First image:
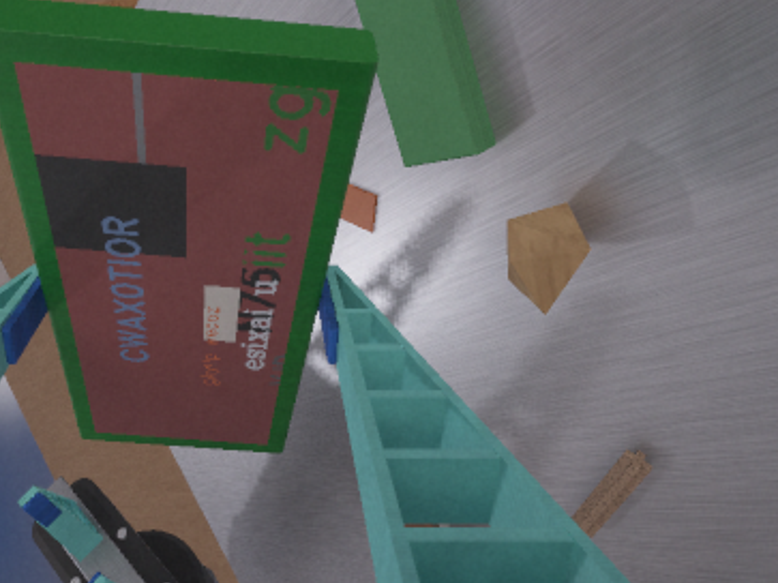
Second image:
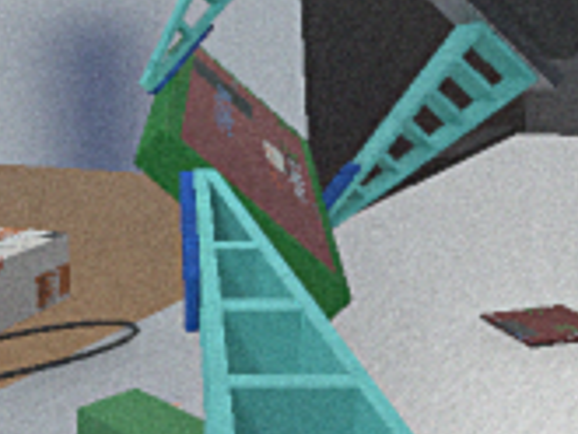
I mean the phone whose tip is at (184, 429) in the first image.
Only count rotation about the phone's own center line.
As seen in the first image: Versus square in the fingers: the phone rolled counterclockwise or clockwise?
clockwise

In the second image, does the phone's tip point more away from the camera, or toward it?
toward

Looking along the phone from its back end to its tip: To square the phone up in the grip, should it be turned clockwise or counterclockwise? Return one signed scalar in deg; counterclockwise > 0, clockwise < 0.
2

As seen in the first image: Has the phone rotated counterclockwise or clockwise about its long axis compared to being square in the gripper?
clockwise
